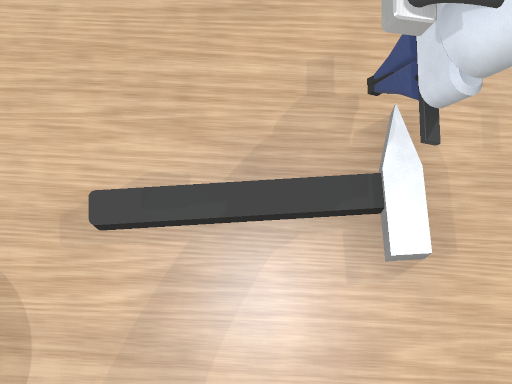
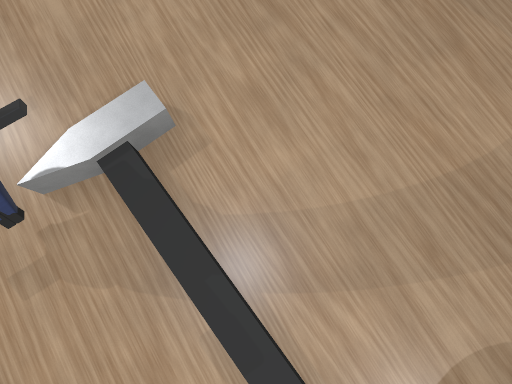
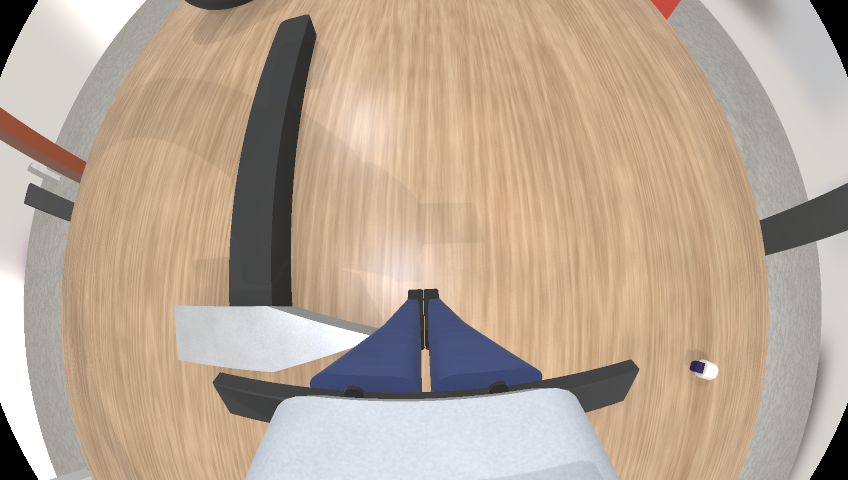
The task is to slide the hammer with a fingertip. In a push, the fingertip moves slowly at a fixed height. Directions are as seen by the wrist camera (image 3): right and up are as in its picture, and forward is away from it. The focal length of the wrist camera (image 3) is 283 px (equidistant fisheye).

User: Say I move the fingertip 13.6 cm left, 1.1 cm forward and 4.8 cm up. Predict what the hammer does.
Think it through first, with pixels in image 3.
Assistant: The push goes from [423, 298] to [204, 204].
In image 3, it goes mostly left.
The center of mass is at [252, 308].
The push's line passes above the center of mass.
Pushing left, above the center of mass, turns it counterclockwise.
Answer: It slides, and turns counterclockwise by about 45° (seen from above).

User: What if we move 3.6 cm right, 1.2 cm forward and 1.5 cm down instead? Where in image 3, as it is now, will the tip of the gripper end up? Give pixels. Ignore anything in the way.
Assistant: [493, 320]
